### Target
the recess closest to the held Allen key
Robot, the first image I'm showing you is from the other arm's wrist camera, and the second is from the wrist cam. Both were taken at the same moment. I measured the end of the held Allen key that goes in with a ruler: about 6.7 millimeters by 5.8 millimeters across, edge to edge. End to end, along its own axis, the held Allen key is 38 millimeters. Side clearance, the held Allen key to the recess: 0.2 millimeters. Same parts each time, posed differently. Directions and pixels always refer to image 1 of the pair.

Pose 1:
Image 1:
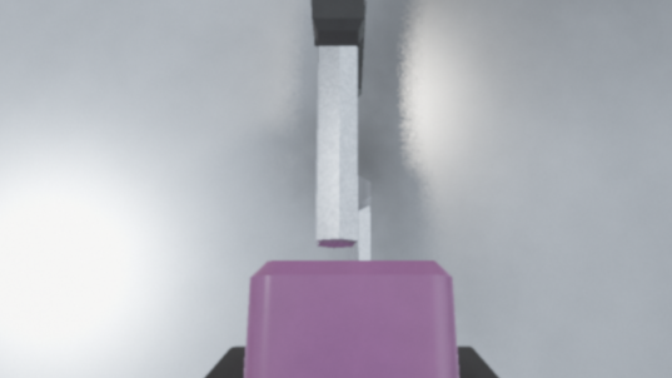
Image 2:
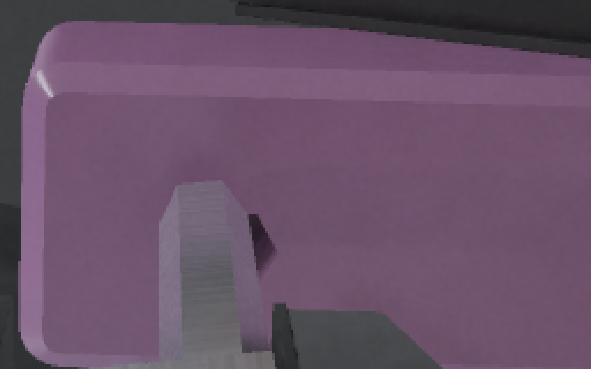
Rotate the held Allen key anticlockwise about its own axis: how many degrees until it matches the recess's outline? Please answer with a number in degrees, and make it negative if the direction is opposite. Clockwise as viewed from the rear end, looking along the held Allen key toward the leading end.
-8
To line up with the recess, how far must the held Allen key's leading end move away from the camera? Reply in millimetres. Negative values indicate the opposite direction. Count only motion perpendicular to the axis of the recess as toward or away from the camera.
2.5
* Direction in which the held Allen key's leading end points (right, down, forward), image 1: [0.00, 0.90, -0.43]
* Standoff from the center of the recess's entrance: 3.7 mm

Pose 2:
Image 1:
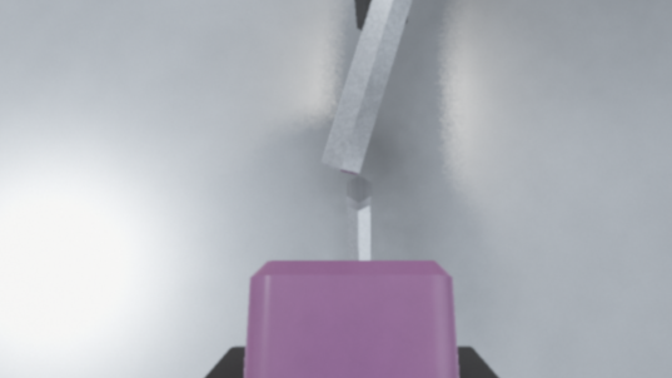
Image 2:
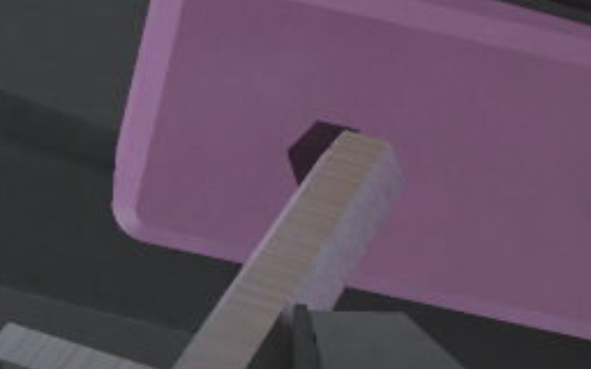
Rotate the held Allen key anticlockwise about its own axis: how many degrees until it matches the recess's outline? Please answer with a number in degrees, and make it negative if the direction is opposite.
-6
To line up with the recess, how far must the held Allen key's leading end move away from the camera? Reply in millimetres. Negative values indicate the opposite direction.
-0.1
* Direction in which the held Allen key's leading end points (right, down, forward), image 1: [-0.30, 0.95, -0.09]
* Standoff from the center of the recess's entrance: 15.3 mm

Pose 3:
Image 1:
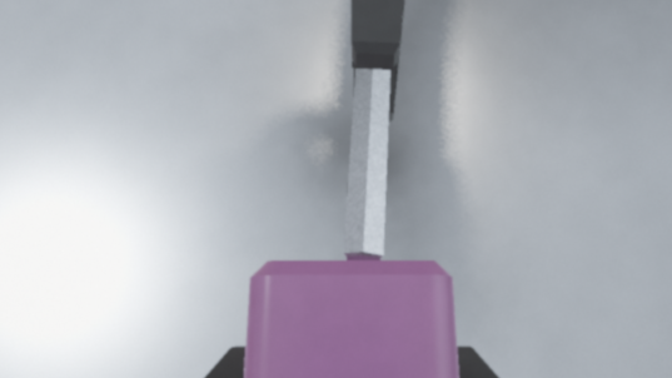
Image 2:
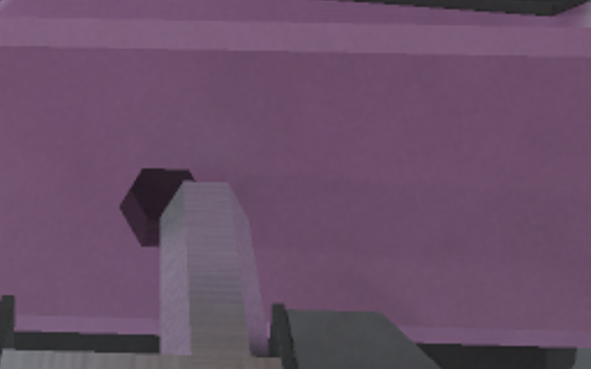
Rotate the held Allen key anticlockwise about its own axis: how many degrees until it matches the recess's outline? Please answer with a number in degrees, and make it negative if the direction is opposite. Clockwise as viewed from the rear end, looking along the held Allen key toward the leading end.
1
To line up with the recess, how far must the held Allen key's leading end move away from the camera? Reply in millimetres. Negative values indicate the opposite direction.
-3.1
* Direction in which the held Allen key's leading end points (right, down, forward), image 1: [-0.06, 0.87, -0.49]
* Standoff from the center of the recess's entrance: 2.6 mm

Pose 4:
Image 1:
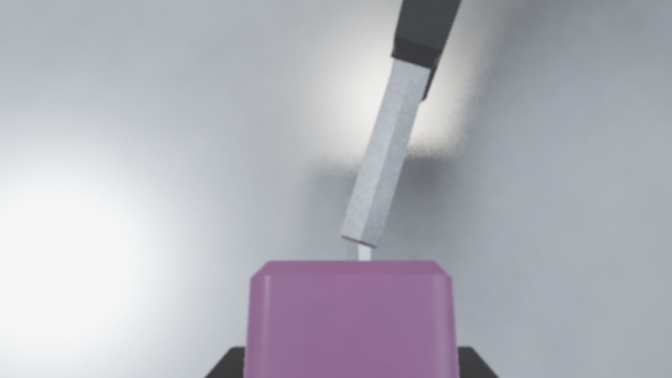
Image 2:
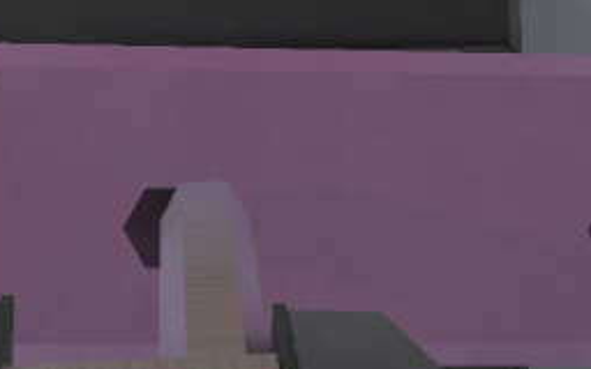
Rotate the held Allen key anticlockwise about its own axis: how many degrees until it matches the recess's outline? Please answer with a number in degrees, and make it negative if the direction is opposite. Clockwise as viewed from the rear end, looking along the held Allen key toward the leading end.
-5
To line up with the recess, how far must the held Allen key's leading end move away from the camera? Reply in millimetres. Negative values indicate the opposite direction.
-2.1
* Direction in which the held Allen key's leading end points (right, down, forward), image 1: [-0.30, 0.90, -0.30]
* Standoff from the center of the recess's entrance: 4.7 mm
